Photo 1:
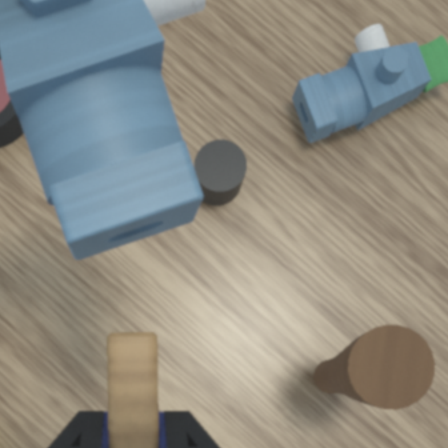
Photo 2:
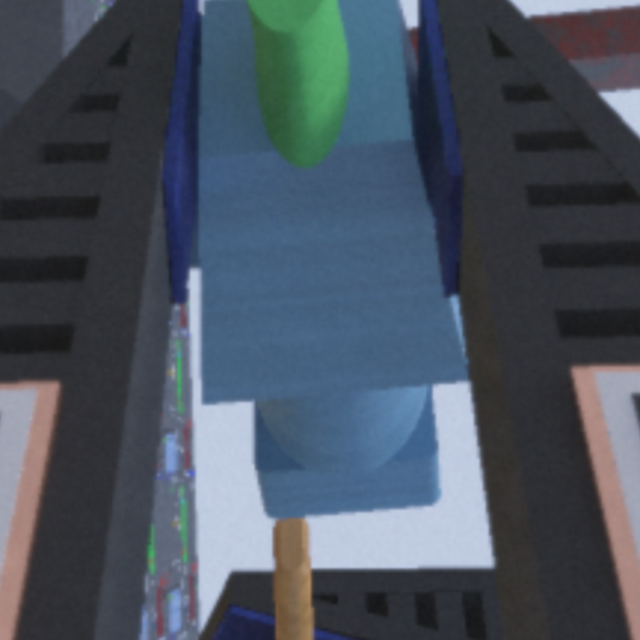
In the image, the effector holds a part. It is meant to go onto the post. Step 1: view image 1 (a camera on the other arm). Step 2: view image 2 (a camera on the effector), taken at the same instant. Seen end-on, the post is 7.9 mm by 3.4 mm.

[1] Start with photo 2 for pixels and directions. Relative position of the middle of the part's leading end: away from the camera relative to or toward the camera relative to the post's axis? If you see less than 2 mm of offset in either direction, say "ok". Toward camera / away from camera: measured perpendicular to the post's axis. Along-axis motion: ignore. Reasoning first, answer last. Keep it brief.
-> Photo 2: leading end at (347, 409), post at (291, 541)
Photo 1: leading end at (135, 231), post at (132, 332)
Let g be the gap along the axis, d the offset away from photo 2's camera, and s the offset to the right in photo 2
s ≈ 5.4 mm
In photo 2 it looks 10.6 mm out along the axis: 0.7 g + 0.72 d - 0.02 s = 10.6
In photo 1 it looks 14.6 mm out along the axis: 1.0 g - 0.01 s = 14.6
Solving: g = 14.7 mm, d = 0.6 mm
So: ok
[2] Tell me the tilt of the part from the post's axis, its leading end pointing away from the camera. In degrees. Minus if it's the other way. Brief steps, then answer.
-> If it were straight, the part would be seen about 49° from end-on
It's seen about 31° from end-on
Its tail end leans 49 - 31 = 18° toward the camera, so its leading end points away from the camera
So: +18
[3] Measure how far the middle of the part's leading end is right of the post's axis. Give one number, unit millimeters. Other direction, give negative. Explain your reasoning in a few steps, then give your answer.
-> Leading end at (347, 409), post at (291, 541)
Gap along the axis ≈ 14.7 mm
Pushed straight on, it lands at (348, 533)
Its miss has a component of 57.5 px right
Scale that way ≈ 10.72 px/mm
Offset = 57.5 / 10.72 = 5.4 mm
So: +5.4
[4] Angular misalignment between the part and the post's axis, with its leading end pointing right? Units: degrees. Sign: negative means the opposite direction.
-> +4
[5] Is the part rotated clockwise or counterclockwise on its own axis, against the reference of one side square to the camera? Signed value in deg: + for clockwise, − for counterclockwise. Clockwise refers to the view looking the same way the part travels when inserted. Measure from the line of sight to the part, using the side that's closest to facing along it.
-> +4
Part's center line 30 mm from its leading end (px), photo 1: (69, 35)
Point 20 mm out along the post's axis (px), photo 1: (130, 201)
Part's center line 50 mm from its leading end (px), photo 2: (295, 13)
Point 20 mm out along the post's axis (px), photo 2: (285, 368)
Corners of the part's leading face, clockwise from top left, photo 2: (261, 321), (421, 307), (442, 506), (264, 522)
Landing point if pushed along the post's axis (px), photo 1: (136, 332)
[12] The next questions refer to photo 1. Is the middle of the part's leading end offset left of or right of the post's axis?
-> Right
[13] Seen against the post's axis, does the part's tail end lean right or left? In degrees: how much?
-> Left, 18°
